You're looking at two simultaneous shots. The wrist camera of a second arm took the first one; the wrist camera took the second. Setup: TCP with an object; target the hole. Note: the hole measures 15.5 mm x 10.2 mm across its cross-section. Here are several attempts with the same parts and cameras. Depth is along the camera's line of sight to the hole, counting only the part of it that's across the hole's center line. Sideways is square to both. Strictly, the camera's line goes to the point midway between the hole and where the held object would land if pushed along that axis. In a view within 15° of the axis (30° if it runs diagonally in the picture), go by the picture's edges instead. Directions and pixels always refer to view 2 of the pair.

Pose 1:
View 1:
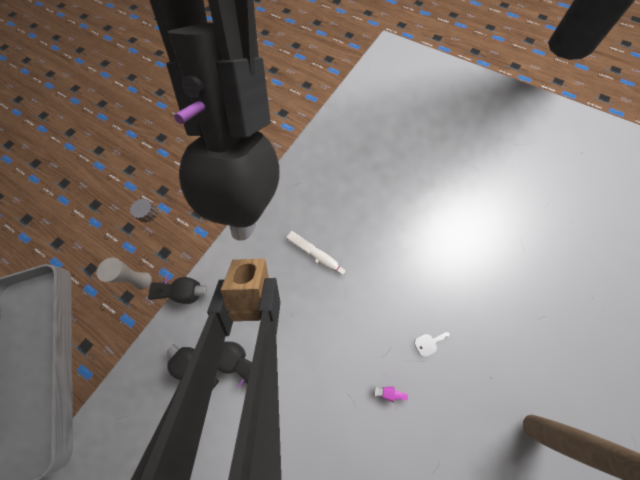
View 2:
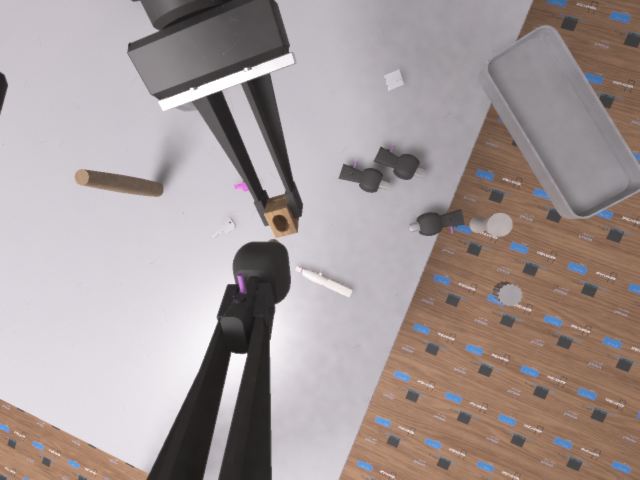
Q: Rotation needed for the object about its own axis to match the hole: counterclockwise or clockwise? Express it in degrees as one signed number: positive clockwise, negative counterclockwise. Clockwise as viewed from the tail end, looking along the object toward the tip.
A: -15
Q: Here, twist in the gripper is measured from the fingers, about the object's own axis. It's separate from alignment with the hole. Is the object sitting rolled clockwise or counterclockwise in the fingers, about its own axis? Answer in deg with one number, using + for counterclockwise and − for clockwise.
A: 0
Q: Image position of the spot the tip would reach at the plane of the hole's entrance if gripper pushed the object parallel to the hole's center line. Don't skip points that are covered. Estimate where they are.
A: (278, 228)
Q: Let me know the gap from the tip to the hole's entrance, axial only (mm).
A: 23.0 mm

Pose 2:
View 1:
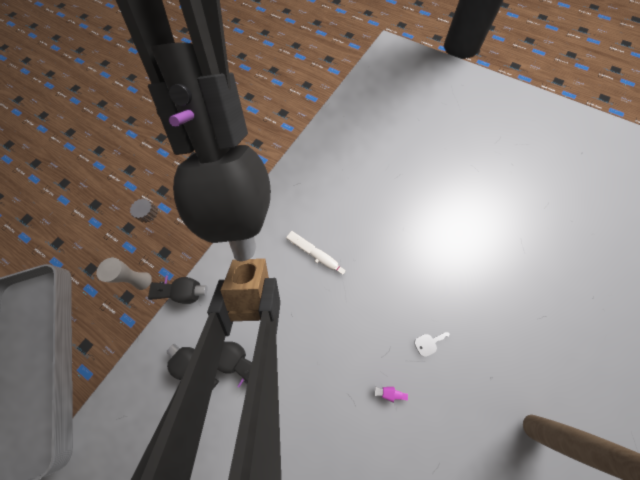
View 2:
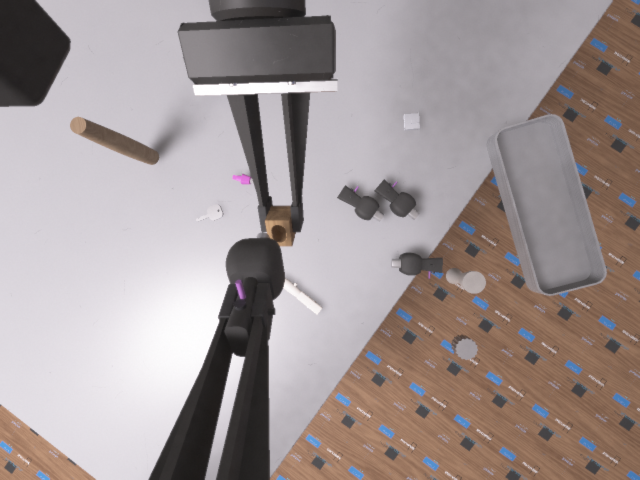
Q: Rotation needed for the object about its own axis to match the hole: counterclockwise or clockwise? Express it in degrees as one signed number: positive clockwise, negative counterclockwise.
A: 0
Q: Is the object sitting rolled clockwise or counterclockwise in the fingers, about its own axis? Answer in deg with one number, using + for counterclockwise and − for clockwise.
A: 0
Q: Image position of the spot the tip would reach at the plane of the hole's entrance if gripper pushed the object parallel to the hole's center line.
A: (269, 225)
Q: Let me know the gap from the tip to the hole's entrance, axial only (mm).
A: 18.2 mm

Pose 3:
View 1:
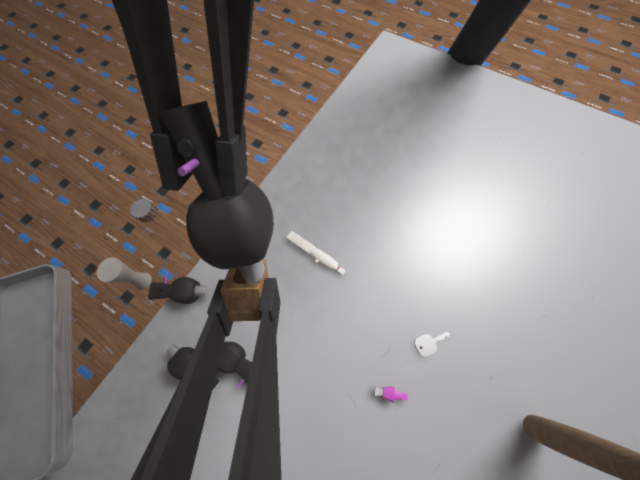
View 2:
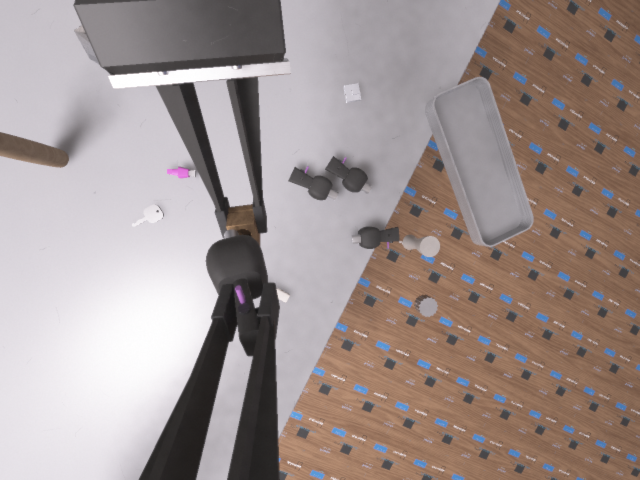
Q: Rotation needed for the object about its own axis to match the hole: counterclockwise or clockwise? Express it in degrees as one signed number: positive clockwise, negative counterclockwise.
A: -1
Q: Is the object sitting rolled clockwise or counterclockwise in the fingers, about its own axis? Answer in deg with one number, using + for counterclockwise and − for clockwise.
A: -1
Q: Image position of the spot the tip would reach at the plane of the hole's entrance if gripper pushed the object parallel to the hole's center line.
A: (232, 235)
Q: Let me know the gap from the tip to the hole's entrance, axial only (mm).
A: 2.1 mm
